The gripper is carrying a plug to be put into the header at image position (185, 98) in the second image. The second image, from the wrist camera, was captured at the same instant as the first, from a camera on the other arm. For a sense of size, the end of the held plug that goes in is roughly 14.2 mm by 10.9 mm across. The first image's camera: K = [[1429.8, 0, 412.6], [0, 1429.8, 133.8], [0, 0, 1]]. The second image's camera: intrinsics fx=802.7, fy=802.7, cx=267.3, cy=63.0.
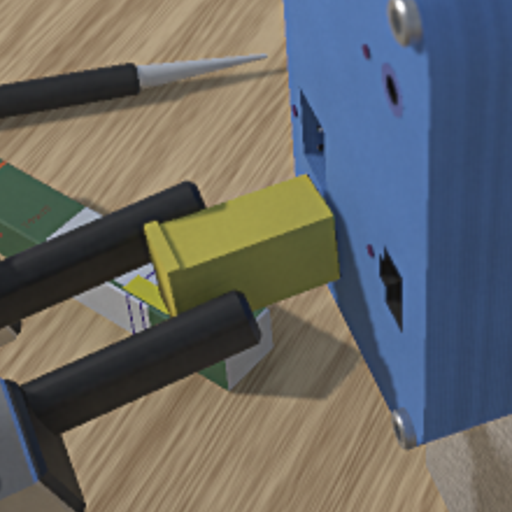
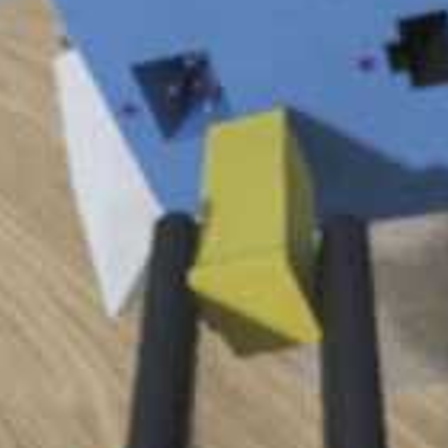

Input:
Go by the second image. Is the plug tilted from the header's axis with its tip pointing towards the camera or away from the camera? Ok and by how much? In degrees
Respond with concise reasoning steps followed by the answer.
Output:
If it were straight, the plug would be seen about 43° from end-on
It's seen about 43° from end-on
Its back end leans 43 - 43 = 0°
Answer: 0°

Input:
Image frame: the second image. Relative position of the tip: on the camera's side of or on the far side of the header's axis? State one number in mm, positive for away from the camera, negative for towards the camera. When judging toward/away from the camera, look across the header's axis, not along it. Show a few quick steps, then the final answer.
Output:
The second image: tip at (261, 152), header at (185, 98)
The first image: tip at (324, 225), header at (313, 142)
Let g be the gap along the axis, d the offset away from the second image's camera, and s the offset to the right in the second image
s ≈ 11.9 mm
In the second image it looks 5.0 mm out along the axis: 0.64 g + 0.77 d - 0.06 s = 5.0
In the first image it looks 1.7 mm out along the axis: 0.97 g + 0.21 d - 0.08 s = 1.7
Solving: g = 1.4 mm, d = 6.3 mm
Answer: +6.3

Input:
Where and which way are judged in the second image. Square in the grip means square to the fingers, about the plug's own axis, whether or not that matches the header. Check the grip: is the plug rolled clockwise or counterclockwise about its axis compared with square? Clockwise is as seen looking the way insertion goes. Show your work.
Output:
Across its tip, its midline runs from (225, 160) to (297, 143)
Square in the fingers, that would run from (223, 151) to (299, 152)
So it's rolled about 19° counterclockwise
Answer: counterclockwise

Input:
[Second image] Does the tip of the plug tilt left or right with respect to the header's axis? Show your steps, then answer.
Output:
Tip at (261, 152)
20 mm back along its center line: (260, 264)
If it were straight, that would be at (249, 262)
The difference has a component of 10.7 px right
At about 8.11 px/mm, that's 10.7 / 8.11 = 1.3 mm
Its back end leans asin(1.3 / 20) = 4° that way, so its tip points left
Answer: left
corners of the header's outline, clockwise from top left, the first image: (299, 86), (323, 130), (327, 198), (303, 154)
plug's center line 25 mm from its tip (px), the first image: (176, 279)
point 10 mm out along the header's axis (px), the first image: (253, 158)
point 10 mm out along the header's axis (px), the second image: (173, 146)
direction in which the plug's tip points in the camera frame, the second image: [0.00, -0.60, 0.80]
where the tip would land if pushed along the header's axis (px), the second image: (262, 145)
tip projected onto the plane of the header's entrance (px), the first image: (332, 223)

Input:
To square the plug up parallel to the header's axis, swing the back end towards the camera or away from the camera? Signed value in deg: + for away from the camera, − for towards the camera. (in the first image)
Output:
+1

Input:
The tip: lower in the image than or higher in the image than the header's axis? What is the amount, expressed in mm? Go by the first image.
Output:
lower, 13.3 mm
